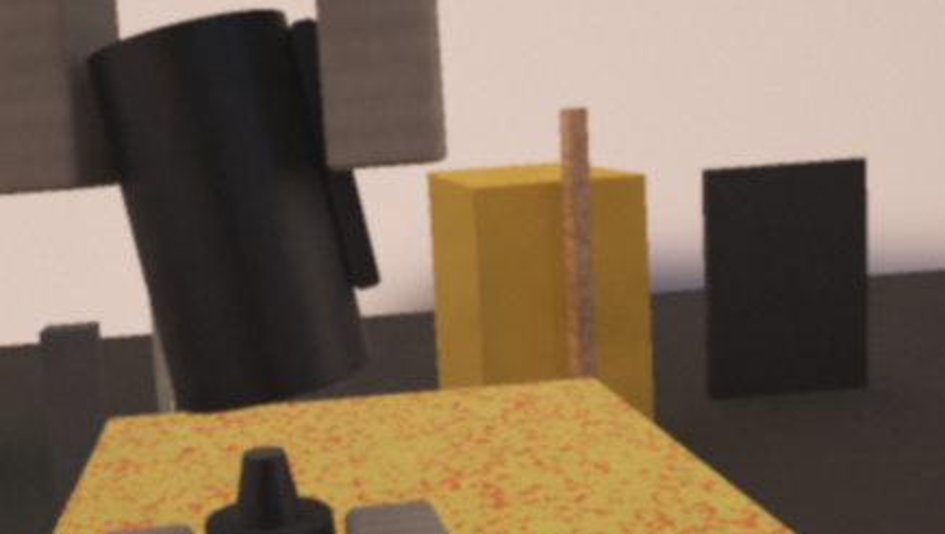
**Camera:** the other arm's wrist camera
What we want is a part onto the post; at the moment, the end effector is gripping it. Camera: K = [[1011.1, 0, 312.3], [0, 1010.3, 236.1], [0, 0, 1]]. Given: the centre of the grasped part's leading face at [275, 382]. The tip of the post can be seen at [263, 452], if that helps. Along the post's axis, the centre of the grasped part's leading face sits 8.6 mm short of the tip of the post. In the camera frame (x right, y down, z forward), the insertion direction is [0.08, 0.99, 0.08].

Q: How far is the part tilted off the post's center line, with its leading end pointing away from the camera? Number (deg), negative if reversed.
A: -2
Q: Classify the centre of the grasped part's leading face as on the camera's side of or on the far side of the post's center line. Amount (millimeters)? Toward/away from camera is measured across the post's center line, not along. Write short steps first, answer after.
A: Leading end at [275, 382], post at [263, 452]
Gap along the axis ≈ 8.6 mm
Pushed straight on, it lands at [282, 472]
Its miss has a component of 22.1 px towards the camera
Scale that way ≈ 3.02 px/mm
Offset = 22.1 / 3.02 = 7.3 mm
So: 7.3 mm to the camera's side
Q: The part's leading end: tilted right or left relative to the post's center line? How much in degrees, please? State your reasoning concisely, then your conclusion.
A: Leading end at [275, 382]
30 mm back along its center line: [194, 68]
If it were straight, that would be at [249, 57]
The difference has a component of 55.5 px left
At about 10.99 px/mm, that's 55.5 / 10.99 = 5.1 mm
Its back end leans asin(5.1 / 30) = 10° that way, so its leading end points right
So: 10° right
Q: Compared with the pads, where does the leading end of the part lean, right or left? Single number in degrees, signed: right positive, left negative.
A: 10
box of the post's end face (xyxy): [242, 446, 285, 458]
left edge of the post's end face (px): [242, 454]
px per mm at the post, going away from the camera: 2.8
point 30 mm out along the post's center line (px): [239, 154]
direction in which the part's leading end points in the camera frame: [0.24, 0.97, 0.05]
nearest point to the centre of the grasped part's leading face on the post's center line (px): [256, 368]
